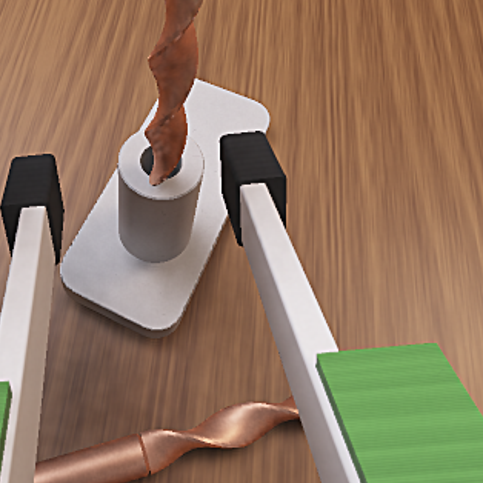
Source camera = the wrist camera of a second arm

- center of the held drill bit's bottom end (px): [161, 171]
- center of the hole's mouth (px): [161, 161]
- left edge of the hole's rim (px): [140, 158]
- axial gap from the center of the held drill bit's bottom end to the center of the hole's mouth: 0.1 mm
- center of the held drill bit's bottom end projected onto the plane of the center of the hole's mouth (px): [161, 171]
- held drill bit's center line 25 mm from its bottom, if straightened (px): [167, 110]
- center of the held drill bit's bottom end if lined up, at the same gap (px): [161, 160]

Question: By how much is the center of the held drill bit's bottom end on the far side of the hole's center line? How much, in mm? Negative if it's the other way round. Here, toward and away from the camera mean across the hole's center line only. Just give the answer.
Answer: -2.9

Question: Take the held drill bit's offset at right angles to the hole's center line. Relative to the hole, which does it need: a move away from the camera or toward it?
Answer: away
